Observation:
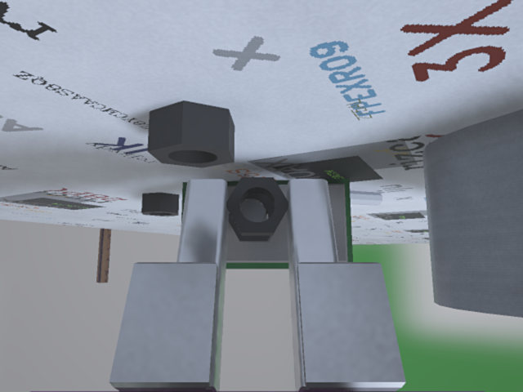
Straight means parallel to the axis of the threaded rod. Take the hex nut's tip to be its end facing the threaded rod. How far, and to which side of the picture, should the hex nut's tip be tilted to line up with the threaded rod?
5° to the right

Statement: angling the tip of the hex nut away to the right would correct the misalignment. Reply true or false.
true

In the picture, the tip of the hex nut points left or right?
left

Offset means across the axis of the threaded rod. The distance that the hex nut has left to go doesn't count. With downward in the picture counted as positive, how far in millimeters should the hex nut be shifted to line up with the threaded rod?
+1 mm

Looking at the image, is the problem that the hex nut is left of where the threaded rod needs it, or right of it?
It's right of it.

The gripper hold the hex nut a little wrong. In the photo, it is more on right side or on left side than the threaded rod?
Right side

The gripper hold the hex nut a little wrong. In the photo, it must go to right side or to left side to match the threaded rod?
Left side
